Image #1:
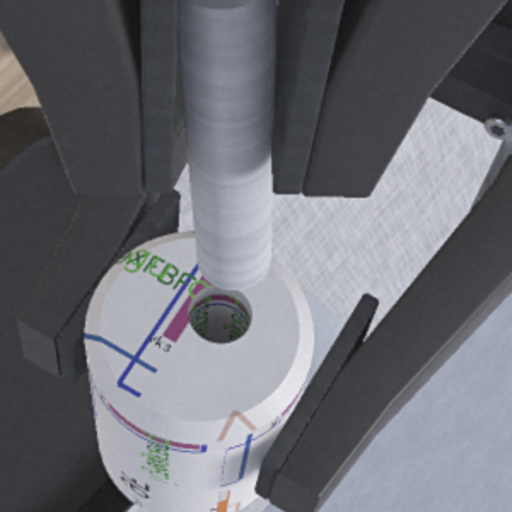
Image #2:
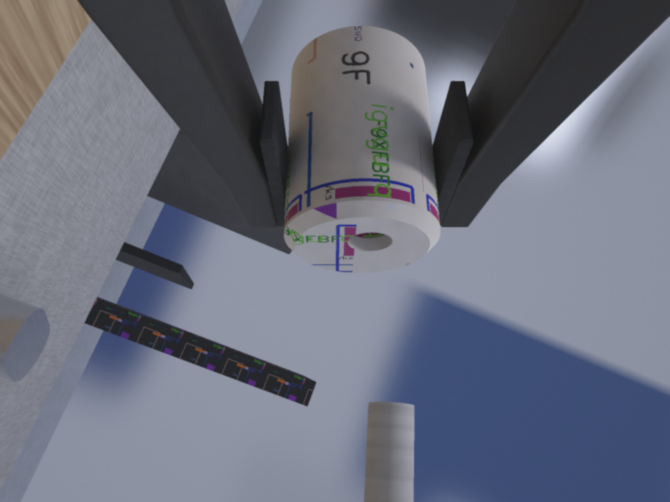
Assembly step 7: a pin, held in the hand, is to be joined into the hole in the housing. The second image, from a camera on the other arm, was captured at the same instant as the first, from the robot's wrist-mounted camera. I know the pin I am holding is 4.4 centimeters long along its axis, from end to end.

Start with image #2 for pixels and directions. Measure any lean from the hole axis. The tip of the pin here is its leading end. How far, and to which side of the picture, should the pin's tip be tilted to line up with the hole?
4° to the left
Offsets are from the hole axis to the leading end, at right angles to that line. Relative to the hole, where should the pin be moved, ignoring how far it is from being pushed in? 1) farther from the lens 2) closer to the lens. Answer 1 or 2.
2
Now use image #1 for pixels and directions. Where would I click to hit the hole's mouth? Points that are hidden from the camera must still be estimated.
x=220, y=314
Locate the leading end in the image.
x=233, y=257
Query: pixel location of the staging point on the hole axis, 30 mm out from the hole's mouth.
x=234, y=193
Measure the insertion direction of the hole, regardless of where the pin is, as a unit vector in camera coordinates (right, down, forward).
[0.00, 0.43, 0.90]
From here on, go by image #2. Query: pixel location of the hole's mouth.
x=370, y=242
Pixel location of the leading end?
x=391, y=404
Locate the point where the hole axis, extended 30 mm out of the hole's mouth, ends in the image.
x=375, y=420
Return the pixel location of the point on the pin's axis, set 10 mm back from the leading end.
x=389, y=471
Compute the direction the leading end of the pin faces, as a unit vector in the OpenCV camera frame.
[0.07, -0.92, 0.38]
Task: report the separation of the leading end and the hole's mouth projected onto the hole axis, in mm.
27.1
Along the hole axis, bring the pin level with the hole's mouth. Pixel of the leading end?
x=384, y=253
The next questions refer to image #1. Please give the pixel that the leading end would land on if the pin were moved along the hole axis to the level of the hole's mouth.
x=221, y=357
